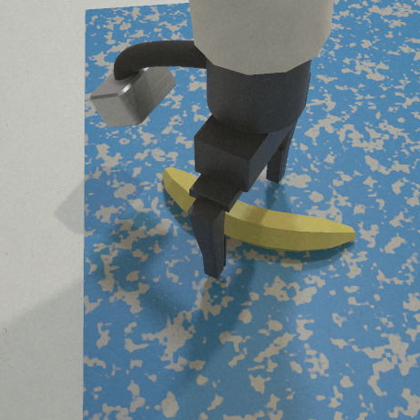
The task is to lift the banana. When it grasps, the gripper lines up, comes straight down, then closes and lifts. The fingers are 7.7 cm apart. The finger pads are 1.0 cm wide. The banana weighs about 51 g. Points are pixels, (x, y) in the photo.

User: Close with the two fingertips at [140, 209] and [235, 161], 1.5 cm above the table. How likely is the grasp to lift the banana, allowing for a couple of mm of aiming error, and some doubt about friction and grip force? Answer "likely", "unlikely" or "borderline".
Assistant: borderline
